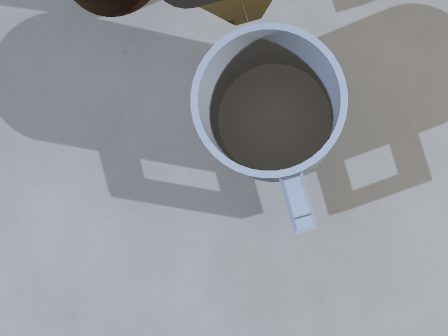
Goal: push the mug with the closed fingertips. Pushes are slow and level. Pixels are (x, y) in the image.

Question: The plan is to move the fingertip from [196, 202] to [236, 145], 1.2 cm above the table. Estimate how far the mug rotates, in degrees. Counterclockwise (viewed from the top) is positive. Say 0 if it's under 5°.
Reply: -21

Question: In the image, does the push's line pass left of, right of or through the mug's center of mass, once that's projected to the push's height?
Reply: Left of it
